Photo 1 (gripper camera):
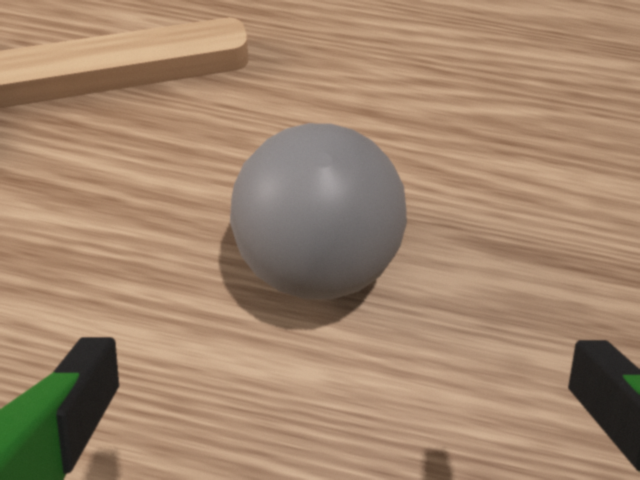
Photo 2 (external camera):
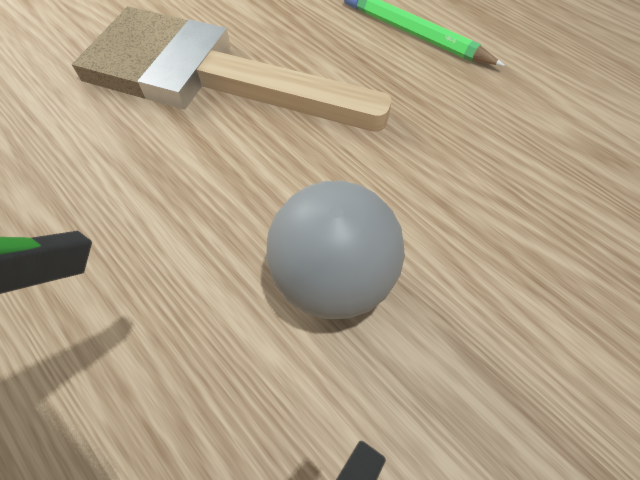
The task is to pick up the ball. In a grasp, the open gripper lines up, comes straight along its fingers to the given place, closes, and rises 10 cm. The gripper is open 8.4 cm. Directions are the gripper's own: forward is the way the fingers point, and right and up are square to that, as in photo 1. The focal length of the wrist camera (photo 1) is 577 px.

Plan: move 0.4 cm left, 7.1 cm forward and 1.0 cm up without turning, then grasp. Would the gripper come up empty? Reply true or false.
false
